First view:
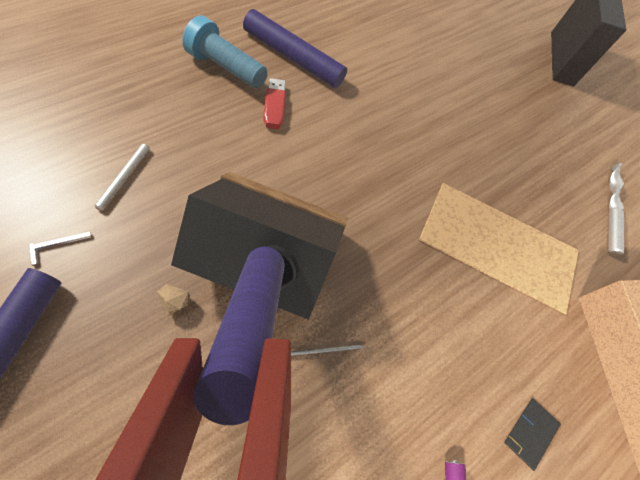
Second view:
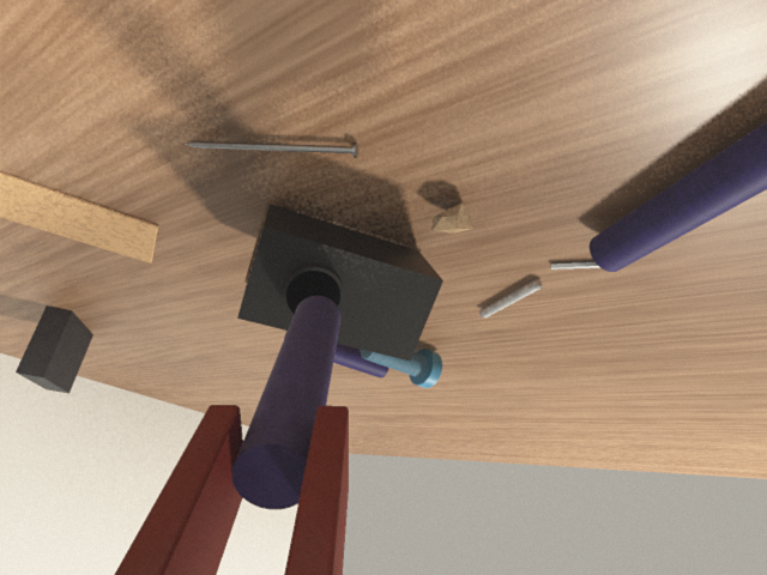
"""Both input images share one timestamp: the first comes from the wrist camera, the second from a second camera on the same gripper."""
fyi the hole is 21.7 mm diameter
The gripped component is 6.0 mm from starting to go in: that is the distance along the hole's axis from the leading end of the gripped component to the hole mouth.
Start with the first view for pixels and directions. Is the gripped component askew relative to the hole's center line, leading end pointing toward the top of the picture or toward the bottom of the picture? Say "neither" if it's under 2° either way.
neither

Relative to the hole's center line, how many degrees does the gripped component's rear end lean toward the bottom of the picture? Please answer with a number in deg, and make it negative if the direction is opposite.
+1

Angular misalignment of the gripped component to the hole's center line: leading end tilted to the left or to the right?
Left

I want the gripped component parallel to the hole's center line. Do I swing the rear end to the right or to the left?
Left

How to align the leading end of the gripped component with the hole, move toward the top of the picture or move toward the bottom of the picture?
Down

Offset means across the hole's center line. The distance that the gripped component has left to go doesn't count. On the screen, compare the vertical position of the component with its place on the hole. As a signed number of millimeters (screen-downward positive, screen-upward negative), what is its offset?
-6.5 mm

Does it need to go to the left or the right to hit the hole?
right

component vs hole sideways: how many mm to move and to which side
1.2 mm, right
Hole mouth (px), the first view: (271, 272)
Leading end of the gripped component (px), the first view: (265, 264)
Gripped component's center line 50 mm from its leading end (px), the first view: (249, 319)
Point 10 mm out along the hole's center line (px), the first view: (266, 280)
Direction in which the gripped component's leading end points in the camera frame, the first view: [-0.01, -0.34, 0.94]
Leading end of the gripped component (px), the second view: (318, 316)
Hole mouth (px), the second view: (313, 296)
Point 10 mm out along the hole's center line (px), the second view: (314, 305)
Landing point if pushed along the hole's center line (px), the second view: (317, 310)
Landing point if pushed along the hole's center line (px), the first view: (268, 259)
